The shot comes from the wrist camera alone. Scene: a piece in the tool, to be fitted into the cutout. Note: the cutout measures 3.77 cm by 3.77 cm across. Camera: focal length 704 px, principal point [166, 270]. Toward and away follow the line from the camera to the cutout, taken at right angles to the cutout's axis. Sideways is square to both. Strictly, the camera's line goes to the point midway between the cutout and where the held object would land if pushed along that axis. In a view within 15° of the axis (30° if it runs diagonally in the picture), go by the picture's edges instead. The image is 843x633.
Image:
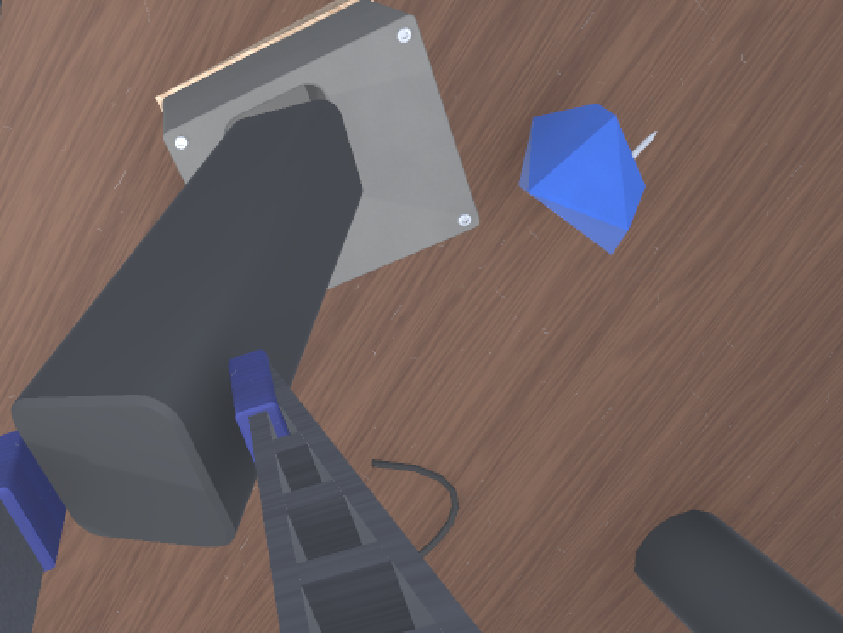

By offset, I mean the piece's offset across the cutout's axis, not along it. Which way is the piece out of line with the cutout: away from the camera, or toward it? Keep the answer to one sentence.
It is out of line toward the camera.
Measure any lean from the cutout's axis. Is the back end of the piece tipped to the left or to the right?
left
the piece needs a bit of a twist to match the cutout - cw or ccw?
ccw
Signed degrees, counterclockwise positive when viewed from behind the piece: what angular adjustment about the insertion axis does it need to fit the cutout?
+5
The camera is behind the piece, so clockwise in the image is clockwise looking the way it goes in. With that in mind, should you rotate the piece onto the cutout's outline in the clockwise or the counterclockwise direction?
Rotate it in the counterclockwise direction.
